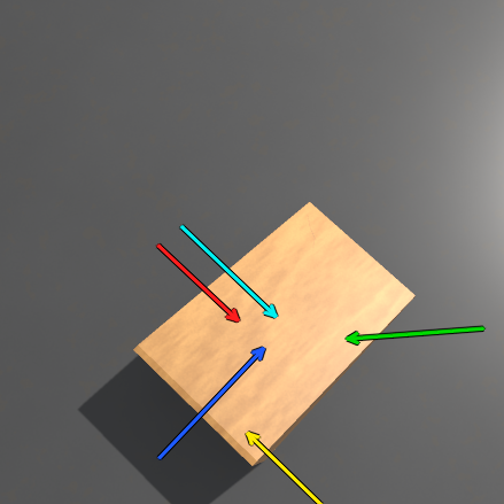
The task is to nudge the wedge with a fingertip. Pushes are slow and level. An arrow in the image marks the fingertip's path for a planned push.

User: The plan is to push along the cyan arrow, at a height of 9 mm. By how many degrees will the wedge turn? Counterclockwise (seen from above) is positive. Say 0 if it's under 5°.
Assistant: -26
